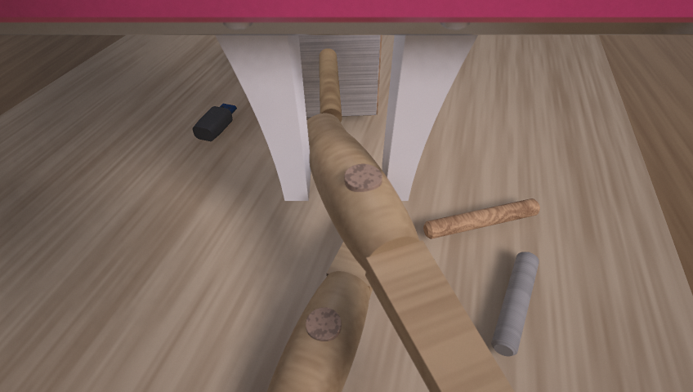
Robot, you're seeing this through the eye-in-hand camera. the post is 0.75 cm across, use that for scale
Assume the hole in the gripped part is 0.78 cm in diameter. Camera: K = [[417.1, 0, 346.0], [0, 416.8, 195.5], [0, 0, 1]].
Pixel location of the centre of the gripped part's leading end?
(320, 131)

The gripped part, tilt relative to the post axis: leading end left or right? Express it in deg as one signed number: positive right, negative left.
-18

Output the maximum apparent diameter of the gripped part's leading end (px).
43 px

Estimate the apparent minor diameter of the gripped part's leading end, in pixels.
34 px

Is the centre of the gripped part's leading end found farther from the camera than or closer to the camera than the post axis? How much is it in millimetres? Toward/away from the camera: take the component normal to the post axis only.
Closer, 3.9 mm

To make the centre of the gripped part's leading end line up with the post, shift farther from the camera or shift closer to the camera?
Farther

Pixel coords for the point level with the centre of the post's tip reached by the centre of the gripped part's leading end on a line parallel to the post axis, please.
(320, 108)

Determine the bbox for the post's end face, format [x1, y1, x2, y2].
[320, 108, 341, 127]

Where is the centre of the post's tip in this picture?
(331, 118)

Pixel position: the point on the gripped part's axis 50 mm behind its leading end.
(388, 249)

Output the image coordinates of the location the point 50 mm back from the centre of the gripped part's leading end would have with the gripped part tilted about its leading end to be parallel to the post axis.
(323, 260)

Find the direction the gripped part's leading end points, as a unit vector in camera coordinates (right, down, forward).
[-0.36, -0.65, 0.67]
